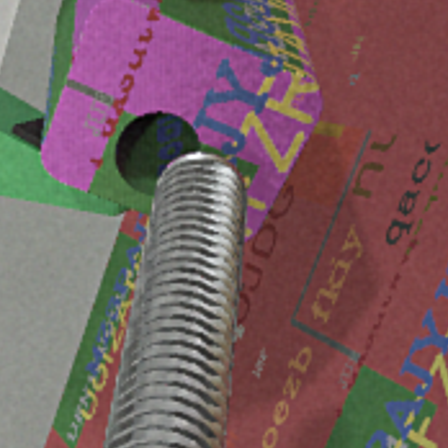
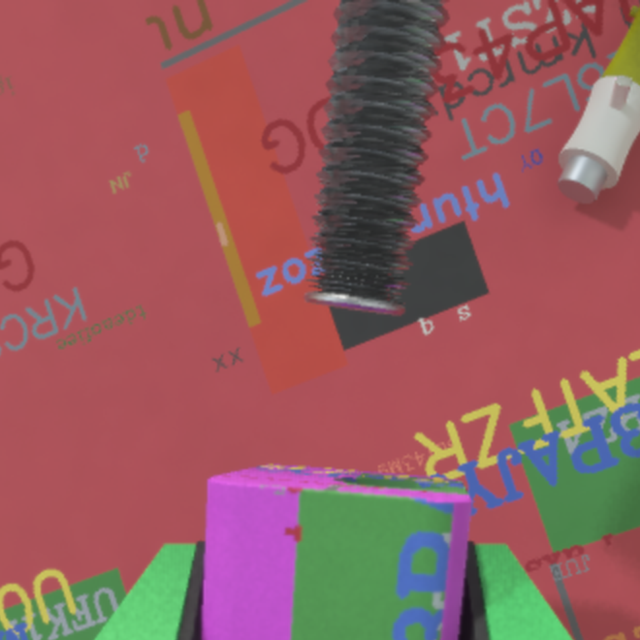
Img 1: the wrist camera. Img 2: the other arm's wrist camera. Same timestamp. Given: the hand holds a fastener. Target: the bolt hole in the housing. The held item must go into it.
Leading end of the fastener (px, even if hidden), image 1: [201, 194]
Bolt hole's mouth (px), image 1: [158, 154]
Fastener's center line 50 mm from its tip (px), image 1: [174, 378]
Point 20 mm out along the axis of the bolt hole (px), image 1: [160, 207]
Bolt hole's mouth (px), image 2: [386, 483]
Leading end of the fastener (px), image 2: [353, 308]
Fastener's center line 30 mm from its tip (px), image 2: [382, 84]
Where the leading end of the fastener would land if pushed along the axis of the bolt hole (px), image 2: [341, 477]
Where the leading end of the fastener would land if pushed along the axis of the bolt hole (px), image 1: [195, 127]
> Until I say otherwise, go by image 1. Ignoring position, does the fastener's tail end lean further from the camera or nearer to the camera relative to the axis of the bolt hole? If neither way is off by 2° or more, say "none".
none
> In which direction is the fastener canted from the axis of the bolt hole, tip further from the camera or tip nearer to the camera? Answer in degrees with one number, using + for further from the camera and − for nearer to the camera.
-0.9
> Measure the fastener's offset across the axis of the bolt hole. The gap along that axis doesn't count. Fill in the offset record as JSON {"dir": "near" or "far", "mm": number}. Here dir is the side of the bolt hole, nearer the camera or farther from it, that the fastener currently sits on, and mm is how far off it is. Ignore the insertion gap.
{"dir": "near", "mm": 4.5}
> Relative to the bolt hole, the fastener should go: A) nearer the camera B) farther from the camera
B
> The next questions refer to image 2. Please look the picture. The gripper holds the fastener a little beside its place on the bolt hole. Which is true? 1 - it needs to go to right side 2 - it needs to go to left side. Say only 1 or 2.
1
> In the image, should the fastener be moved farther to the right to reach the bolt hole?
Yes
